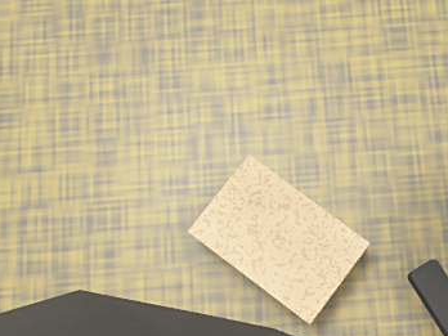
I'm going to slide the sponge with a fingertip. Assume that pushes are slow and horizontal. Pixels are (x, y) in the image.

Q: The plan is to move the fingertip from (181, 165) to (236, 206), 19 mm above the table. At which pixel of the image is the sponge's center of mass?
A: (280, 240)

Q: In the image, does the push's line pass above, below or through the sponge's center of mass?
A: Through it

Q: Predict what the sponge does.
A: It slides along with almost no turn.
